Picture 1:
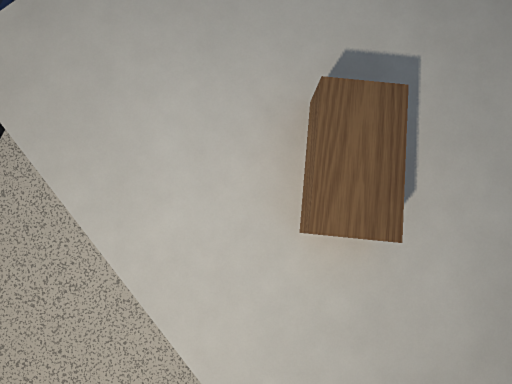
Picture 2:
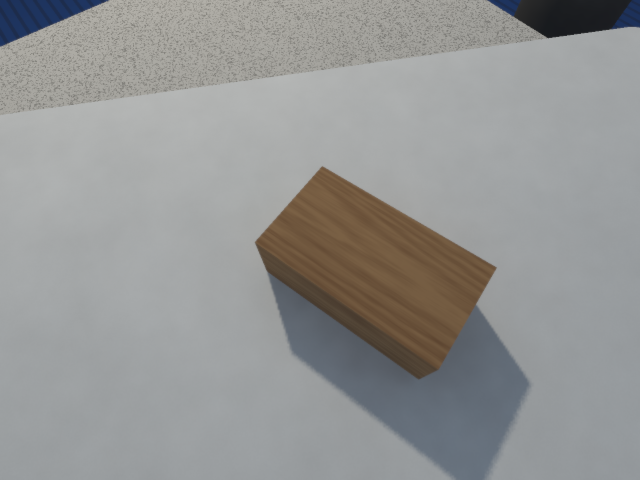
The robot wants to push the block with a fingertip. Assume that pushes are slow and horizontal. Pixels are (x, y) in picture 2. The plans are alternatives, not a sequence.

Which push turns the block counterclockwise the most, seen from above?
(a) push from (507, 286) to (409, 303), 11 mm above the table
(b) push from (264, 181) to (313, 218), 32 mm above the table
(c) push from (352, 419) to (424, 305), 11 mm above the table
(c)

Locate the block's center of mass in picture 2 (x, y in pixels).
(369, 269)
